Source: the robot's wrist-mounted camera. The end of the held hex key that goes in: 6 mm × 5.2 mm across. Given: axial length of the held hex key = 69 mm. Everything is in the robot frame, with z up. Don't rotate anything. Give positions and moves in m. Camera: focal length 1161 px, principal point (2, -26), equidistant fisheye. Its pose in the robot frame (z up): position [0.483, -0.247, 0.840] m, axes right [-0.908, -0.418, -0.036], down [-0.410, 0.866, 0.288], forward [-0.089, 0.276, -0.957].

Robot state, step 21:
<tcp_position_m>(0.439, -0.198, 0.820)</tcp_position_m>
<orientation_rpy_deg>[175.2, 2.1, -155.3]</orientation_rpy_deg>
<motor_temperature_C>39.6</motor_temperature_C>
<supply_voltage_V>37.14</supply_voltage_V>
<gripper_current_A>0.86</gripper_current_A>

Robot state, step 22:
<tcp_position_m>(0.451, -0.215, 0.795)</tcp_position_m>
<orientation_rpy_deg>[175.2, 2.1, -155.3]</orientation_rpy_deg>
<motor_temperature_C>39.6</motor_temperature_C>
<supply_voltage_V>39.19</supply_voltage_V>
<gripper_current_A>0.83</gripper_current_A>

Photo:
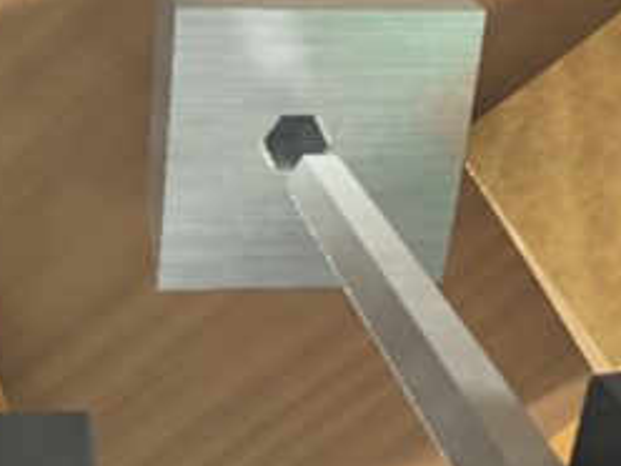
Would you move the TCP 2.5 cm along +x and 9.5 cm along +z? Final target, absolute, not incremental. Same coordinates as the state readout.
(0.476, -0.215, 0.890)
